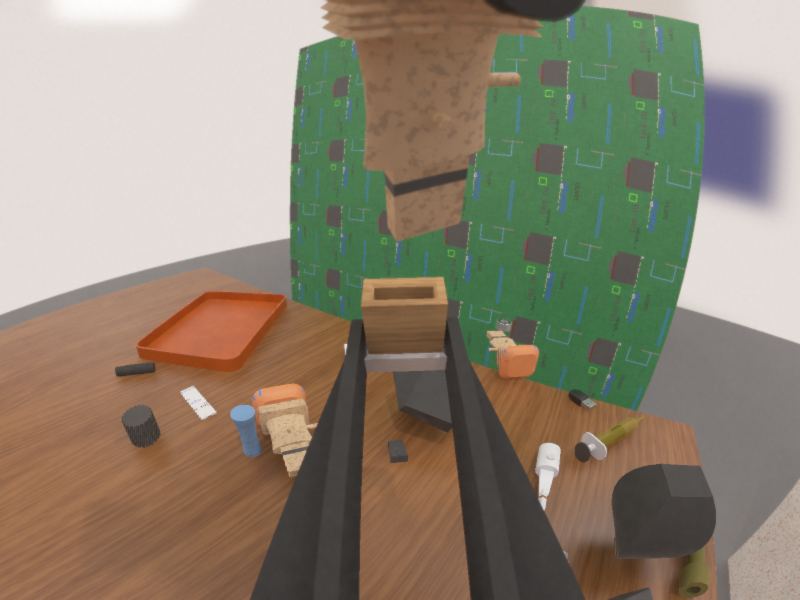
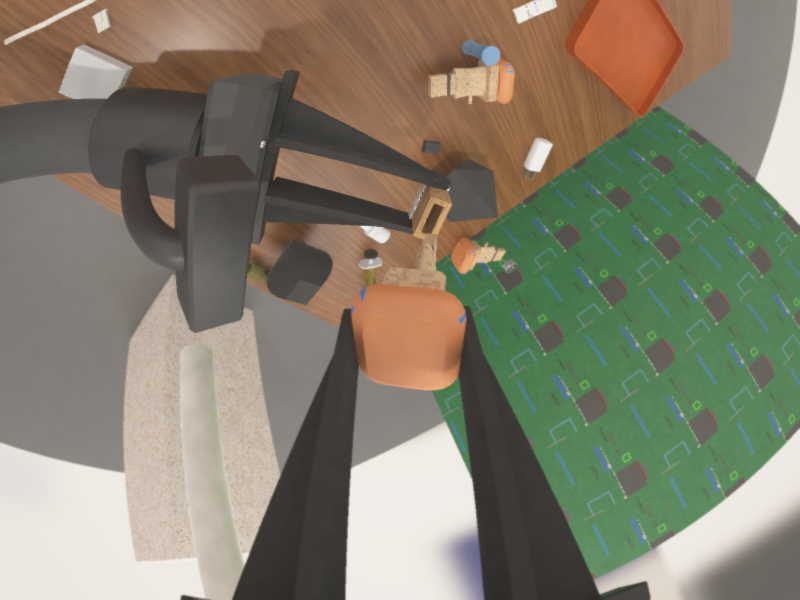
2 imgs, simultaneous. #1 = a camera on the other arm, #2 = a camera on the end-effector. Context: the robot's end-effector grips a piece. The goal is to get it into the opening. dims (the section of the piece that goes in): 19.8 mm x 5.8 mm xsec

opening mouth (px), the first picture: [404, 291]
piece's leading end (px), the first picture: [424, 226]
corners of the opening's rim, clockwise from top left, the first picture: [373, 285], [433, 284], [435, 296], [373, 298]
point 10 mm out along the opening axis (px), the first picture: [403, 267]
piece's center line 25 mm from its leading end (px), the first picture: [427, 149]
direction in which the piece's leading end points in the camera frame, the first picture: [0.00, 0.57, 0.82]
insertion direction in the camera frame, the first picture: [0.01, 0.73, 0.68]
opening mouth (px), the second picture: [432, 220]
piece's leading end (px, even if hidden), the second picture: [431, 250]
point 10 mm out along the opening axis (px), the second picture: [433, 228]
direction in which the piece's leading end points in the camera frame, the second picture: [0.17, -0.56, 0.81]
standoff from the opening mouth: 0.0248 m
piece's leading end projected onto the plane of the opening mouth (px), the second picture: [427, 228]
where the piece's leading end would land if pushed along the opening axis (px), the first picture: [422, 291]

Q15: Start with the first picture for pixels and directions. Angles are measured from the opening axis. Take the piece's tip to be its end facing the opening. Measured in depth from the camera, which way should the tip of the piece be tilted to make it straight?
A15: Toward the camera

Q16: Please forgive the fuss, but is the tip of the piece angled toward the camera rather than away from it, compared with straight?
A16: No

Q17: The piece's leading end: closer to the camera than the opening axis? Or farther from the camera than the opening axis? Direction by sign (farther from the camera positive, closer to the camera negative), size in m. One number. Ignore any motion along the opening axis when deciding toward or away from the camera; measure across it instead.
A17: -0.0001

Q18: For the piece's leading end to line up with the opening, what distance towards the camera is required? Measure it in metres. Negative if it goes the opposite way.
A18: -0.0001

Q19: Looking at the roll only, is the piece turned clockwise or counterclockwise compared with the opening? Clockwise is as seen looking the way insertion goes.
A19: counterclockwise

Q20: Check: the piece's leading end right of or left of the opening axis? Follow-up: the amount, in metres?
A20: 0.0061 m right

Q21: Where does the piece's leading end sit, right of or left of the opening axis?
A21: right

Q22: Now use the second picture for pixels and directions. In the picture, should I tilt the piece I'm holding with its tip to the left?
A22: Yes

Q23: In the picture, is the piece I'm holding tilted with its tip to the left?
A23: No
